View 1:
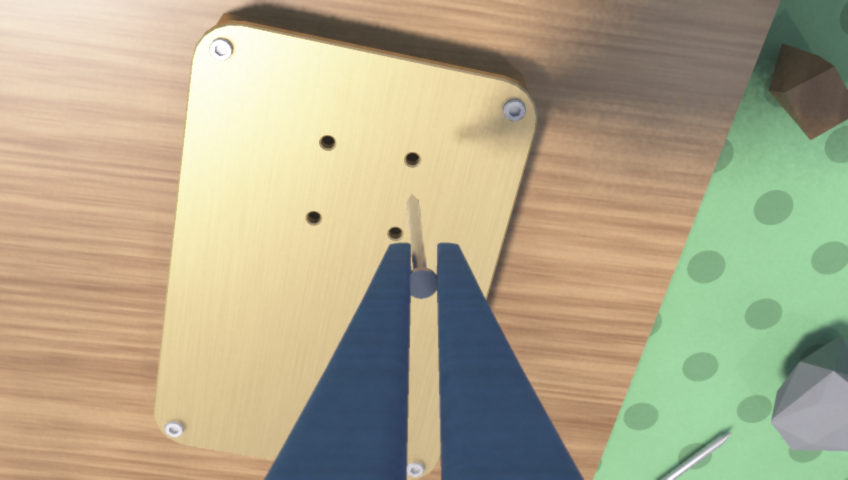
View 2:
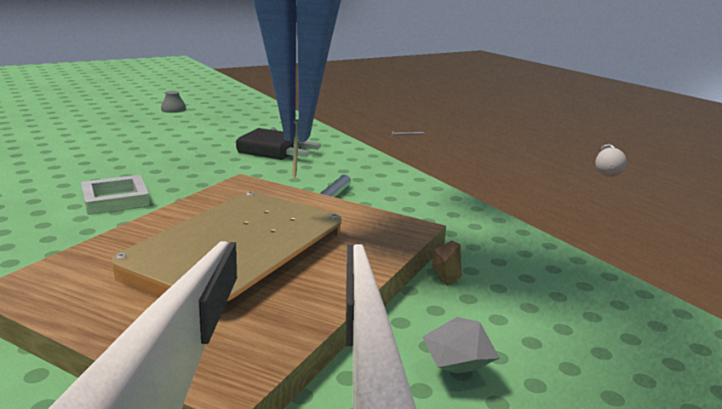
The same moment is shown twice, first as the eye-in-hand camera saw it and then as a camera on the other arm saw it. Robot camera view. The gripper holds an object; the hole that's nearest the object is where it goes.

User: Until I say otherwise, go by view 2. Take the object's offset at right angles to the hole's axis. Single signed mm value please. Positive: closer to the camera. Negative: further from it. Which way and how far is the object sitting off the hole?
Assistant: -2.3
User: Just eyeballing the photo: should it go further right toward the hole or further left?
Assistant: It should go further left.
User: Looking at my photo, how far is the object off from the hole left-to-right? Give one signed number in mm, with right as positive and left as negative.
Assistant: +1.1 mm
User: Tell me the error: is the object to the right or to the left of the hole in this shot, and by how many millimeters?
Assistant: To the right, 1.1 millimeters
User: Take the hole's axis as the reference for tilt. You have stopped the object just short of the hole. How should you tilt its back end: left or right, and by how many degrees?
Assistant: Left, 3.3°
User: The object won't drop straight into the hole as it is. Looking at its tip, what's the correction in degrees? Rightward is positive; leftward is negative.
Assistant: +3.3°
